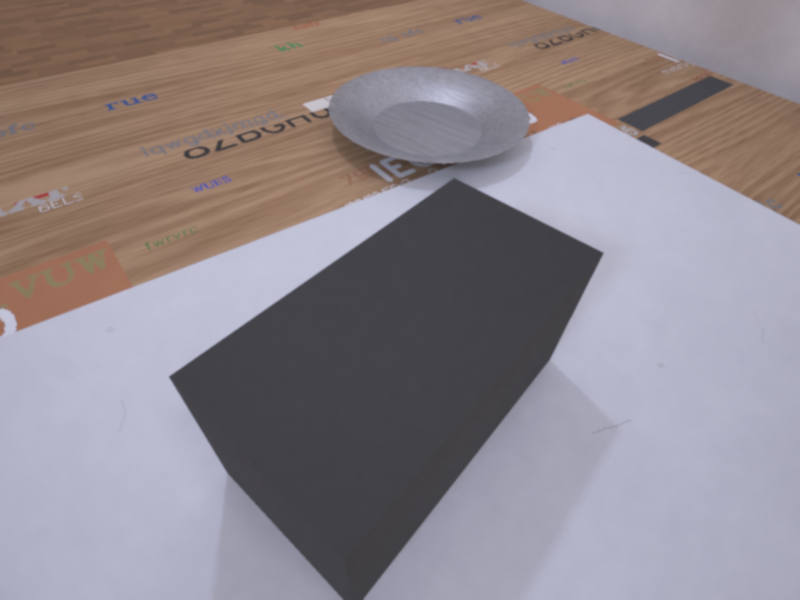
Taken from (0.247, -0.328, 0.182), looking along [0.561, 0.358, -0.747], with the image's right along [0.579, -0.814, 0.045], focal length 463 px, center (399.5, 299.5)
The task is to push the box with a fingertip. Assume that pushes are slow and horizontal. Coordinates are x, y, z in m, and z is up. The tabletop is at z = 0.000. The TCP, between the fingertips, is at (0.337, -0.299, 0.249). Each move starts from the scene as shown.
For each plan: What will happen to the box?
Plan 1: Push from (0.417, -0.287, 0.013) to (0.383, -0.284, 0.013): It slides along with almost no turn.
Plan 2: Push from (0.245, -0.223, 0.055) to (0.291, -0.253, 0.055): It slides along with almost no turn.
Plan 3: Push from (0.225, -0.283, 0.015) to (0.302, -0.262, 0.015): It slides, and turns clockwise by about 20° (seen from above).
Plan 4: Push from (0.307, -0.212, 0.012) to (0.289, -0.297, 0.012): It slides, and turns counterclockwise by about 40° (seen from above).
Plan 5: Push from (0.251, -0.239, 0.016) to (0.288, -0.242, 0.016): It slides, and turns clockwise by about 10° (seen from above).
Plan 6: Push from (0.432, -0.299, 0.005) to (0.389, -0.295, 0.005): It slides along with almost no turn.
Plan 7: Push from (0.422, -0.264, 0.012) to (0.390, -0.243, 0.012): It slides, and turns counterclockwise by about 15° (seen from above).
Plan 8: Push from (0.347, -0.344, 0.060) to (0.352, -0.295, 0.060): It slides, and turns counterclockwise by about 15° (seen from above).
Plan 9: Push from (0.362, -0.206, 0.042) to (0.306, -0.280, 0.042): It slides, and turns counterclockwise by about 30° (seen from above).
